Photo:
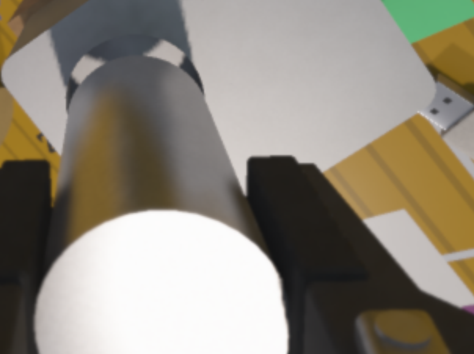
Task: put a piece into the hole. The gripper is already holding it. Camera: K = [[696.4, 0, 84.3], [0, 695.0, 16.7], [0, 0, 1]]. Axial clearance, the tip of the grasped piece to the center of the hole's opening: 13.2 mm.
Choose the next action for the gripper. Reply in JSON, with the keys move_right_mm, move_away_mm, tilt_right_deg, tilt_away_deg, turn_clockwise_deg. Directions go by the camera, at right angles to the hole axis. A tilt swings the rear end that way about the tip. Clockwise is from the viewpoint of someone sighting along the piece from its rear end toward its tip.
{"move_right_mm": -0.3, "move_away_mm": 0.0, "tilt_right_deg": -1, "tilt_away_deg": 0, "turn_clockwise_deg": 0}
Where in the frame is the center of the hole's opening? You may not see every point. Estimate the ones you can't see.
(134, 101)
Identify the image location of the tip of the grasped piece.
(137, 123)
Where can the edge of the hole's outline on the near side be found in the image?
(128, 34)
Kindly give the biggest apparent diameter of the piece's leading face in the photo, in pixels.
142 px
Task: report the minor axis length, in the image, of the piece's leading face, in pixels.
132 px
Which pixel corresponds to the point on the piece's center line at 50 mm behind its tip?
(153, 255)
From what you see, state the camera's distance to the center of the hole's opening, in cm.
15.9 cm
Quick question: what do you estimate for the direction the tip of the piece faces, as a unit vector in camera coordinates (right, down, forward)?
[0.03, -0.21, 0.98]
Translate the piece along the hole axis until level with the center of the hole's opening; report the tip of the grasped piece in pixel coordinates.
(136, 101)
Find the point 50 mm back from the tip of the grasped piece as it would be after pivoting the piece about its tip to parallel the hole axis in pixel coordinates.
(150, 257)
